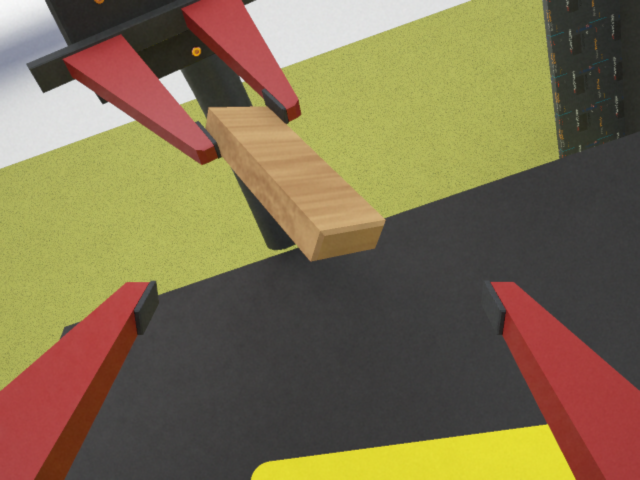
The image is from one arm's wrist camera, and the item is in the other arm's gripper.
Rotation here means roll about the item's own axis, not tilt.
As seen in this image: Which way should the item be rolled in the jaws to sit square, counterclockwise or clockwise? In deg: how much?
Counterclockwise, 26 degrees
